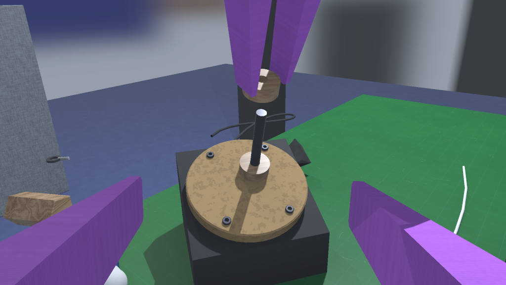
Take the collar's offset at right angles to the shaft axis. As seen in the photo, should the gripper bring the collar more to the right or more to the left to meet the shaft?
It should bring it more to the right.
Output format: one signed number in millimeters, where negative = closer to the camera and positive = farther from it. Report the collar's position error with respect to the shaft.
2.6
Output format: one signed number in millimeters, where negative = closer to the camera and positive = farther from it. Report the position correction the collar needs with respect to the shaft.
-2.6
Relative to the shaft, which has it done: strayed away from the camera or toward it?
away
